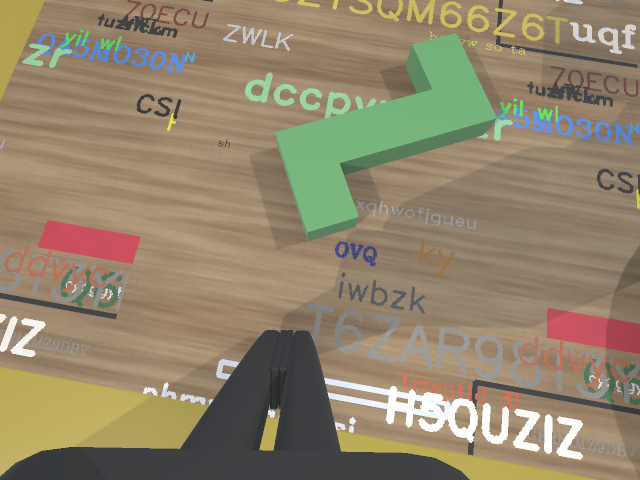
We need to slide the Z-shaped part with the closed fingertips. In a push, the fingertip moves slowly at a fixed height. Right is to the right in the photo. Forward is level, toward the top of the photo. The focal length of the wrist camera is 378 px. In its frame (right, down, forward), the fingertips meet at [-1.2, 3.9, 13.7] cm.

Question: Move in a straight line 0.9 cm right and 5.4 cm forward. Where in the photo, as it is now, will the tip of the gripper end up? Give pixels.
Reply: [311, 206]

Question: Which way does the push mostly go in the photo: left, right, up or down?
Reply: up

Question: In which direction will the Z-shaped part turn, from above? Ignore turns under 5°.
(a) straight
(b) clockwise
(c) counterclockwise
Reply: b
